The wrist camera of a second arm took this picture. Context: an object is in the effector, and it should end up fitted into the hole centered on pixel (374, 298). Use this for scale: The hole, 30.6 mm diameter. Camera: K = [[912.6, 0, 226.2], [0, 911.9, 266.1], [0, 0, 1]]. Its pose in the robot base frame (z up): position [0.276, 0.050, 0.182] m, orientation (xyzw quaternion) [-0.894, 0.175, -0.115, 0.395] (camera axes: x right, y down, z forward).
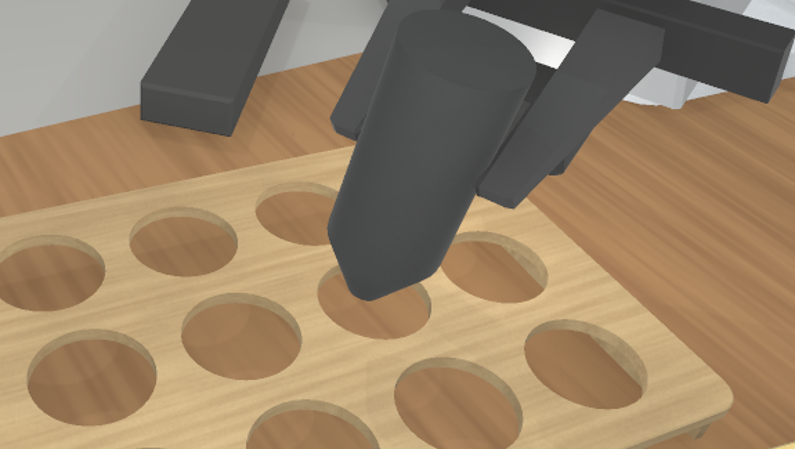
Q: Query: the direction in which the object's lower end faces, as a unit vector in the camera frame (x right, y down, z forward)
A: [-0.18, 0.68, 0.71]
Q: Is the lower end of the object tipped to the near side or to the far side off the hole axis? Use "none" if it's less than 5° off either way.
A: none
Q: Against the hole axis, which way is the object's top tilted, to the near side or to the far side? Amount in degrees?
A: 2.5° to the near side
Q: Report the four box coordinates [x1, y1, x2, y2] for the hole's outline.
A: [317, 260, 431, 339]
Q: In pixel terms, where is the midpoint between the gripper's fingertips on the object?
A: [415, 163]
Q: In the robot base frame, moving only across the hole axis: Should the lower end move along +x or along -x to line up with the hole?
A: +x
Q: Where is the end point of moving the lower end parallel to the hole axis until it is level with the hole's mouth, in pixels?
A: [354, 333]
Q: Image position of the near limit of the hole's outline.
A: [365, 337]
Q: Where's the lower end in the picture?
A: [364, 287]
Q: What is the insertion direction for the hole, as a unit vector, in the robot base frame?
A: [0.00, 0.00, -1.00]
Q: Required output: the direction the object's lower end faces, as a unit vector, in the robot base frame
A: [-0.07, 0.11, -0.99]
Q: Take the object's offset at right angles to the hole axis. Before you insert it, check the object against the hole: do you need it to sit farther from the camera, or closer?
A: Farther
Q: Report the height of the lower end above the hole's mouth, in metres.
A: 0.0160
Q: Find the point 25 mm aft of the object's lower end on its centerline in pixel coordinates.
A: [396, 213]
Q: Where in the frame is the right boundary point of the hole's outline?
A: [431, 311]
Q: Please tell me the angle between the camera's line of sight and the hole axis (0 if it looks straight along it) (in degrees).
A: 48.1
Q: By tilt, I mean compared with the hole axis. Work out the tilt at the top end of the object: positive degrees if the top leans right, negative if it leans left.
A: +7.3°
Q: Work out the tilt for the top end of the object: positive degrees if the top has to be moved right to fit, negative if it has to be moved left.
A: -7.3°
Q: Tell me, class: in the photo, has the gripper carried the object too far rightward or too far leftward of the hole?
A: It has carried it too far leftward.
